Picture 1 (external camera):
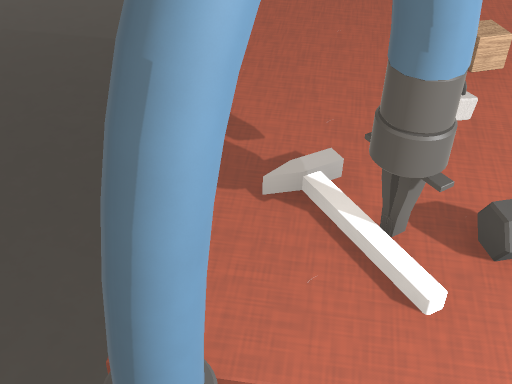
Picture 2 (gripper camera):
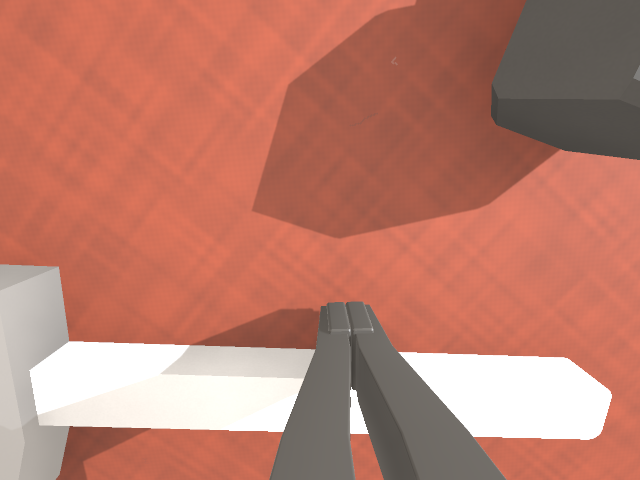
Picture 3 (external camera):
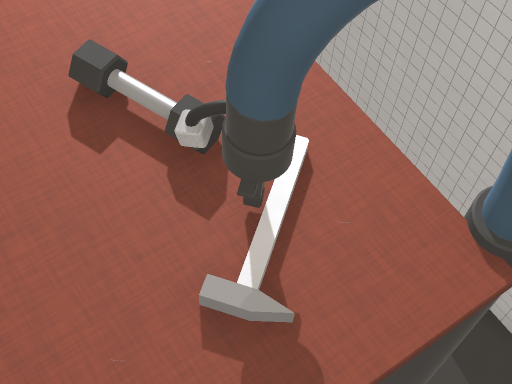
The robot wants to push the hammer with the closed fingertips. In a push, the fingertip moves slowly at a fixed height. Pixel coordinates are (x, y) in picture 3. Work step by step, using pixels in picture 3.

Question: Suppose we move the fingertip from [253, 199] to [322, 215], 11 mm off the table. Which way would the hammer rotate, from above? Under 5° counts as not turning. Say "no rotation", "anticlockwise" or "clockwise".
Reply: Center of mass: [243, 288]
Looking along the push, its line passes 111 mm left of the center of mass.
Pushing on the left turns it clockwise.
Answer: clockwise
